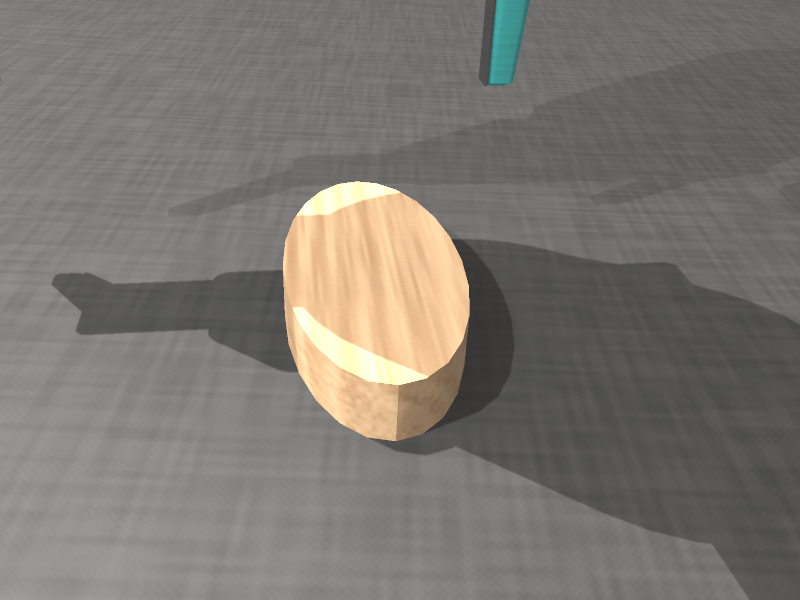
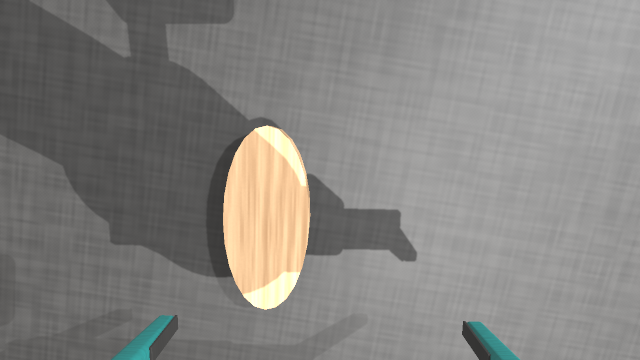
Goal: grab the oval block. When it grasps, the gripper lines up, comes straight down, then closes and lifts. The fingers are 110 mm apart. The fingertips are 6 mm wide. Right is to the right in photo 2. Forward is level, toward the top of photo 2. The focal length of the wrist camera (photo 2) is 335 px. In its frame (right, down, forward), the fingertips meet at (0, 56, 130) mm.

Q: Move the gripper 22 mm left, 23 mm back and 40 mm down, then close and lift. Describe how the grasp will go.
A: The fingers miss it, and close on air.

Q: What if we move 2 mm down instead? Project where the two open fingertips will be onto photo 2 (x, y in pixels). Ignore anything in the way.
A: (179, 319) and (460, 325)
